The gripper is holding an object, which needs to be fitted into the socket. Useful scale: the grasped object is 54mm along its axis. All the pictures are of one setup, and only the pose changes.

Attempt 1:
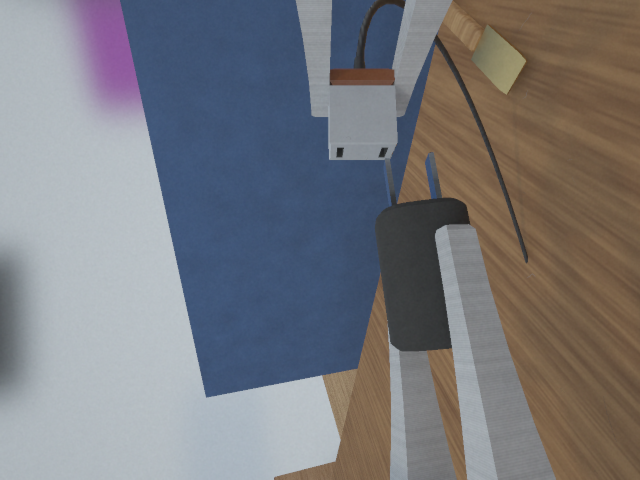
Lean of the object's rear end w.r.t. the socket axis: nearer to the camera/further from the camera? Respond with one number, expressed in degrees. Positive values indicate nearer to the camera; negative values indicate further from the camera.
1.8

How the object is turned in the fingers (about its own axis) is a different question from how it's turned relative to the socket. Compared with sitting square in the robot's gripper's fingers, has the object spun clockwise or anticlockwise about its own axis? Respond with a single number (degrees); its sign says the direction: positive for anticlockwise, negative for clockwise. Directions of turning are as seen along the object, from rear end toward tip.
19.4
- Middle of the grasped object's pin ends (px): (407, 159)
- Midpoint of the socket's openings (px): (361, 152)
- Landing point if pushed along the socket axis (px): (407, 156)

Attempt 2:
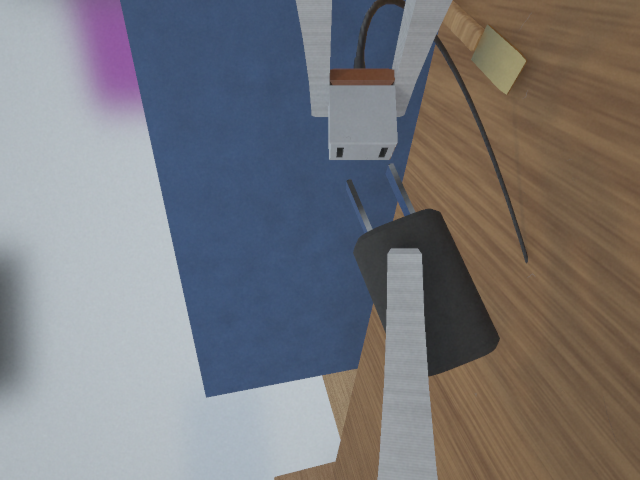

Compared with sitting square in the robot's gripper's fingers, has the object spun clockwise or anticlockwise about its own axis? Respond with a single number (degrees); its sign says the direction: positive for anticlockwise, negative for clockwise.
-8.4
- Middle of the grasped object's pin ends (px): (368, 175)
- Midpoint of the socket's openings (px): (361, 152)
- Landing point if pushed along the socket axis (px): (367, 152)

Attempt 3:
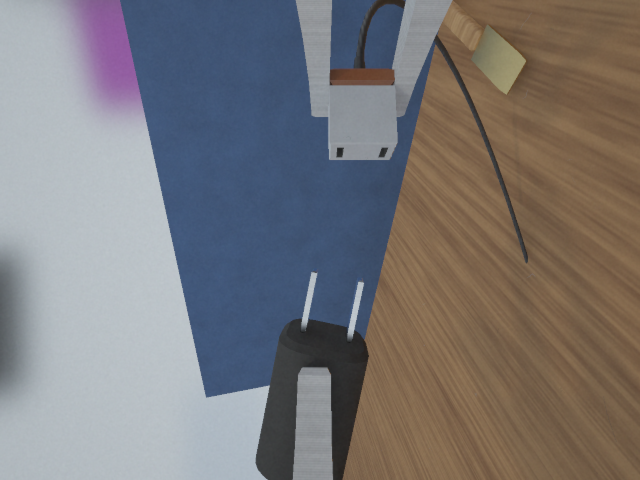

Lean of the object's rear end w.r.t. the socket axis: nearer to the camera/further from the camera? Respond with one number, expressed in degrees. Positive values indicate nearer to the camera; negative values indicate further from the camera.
-14.4

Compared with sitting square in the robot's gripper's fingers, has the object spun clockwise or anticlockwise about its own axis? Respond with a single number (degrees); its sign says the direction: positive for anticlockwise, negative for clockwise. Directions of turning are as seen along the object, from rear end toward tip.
-2.8
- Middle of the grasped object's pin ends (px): (338, 274)
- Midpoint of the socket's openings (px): (361, 152)
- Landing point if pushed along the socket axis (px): (336, 152)

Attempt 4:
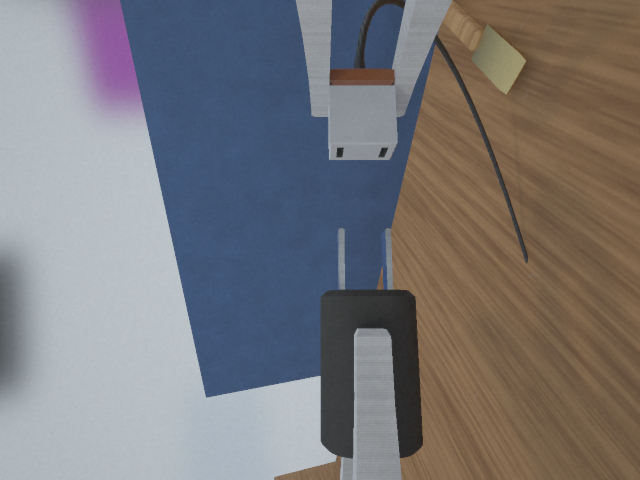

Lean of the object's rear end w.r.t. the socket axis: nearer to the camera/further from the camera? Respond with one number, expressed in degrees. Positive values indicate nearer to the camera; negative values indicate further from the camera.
0.0

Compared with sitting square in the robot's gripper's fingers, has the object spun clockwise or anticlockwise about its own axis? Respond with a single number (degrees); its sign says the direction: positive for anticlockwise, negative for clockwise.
0.0
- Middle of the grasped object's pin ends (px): (363, 230)
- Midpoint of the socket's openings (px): (361, 152)
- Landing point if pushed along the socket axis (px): (361, 152)

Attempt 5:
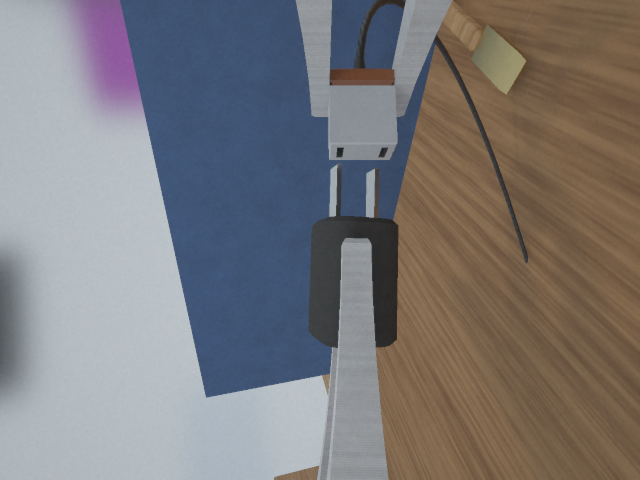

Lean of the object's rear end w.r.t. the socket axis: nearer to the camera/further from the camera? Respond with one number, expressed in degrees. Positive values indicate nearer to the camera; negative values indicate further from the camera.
-7.4

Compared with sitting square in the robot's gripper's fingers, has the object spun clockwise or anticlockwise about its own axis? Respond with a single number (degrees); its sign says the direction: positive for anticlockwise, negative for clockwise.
-17.4
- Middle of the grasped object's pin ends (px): (354, 168)
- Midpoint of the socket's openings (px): (361, 152)
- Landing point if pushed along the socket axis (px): (354, 166)
